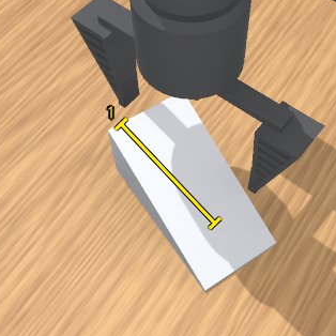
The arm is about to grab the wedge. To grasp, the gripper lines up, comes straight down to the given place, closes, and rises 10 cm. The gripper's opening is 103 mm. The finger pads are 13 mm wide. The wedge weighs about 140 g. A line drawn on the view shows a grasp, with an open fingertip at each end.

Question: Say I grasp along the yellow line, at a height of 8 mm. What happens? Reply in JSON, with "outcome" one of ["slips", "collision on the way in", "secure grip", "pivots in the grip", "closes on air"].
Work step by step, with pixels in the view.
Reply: Open fingertips: [121, 124] and [214, 223]
Way in: a finger hits the wedge at [224, 212].
Answer: {"outcome": "collision on the way in"}
